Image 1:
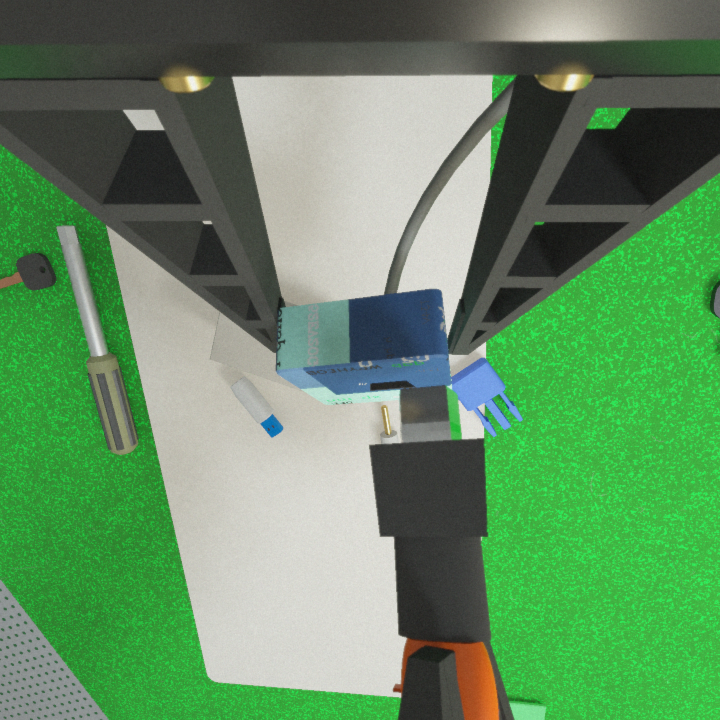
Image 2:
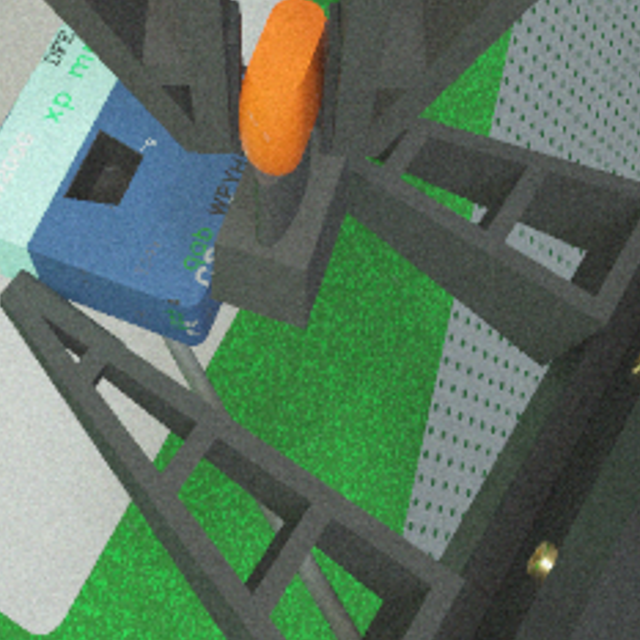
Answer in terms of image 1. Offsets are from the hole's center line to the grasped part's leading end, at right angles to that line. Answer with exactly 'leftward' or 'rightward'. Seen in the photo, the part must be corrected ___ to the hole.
leftward
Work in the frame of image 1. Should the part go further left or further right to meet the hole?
left
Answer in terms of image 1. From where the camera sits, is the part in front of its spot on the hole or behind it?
in front
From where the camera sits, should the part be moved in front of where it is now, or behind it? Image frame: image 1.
behind
